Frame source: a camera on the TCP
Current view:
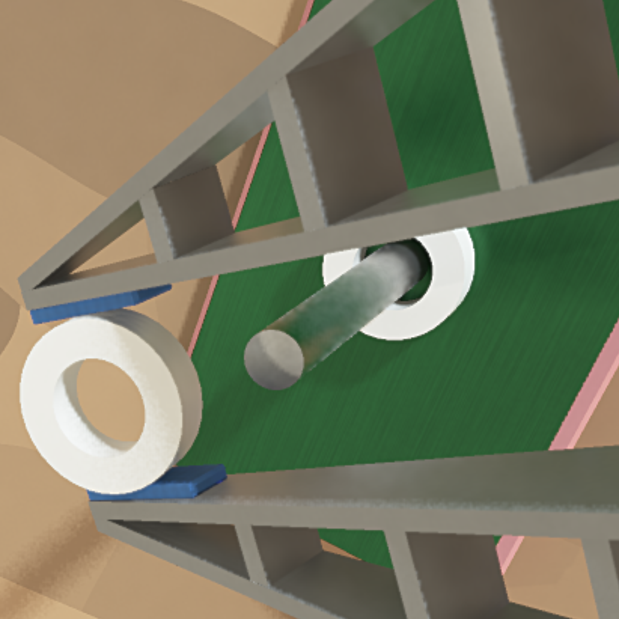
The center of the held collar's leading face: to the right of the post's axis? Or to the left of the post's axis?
Left
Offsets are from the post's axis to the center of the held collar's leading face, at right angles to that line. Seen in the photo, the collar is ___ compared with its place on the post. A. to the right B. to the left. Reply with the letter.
B
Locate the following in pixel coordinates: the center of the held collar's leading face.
(121, 393)
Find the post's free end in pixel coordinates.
(273, 360)
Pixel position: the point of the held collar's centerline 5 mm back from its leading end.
(99, 407)
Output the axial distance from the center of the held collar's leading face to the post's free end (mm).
15
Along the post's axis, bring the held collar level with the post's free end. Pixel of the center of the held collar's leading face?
(178, 355)
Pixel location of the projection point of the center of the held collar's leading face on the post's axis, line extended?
(220, 400)
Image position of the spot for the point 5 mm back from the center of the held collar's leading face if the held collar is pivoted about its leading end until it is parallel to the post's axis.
(99, 407)
